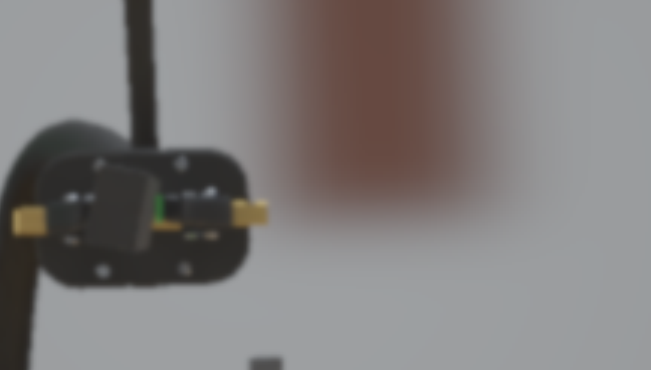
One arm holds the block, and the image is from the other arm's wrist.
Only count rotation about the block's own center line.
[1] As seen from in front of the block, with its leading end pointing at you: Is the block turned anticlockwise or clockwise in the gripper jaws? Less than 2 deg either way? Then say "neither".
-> Clockwise
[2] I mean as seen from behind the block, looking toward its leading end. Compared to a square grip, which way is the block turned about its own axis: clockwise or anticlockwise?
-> Anticlockwise
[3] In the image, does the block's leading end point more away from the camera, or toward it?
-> Toward
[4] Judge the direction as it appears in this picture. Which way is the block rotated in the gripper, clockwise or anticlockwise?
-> Clockwise
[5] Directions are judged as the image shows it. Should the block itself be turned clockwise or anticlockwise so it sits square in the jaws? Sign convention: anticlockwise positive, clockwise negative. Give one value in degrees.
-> +12
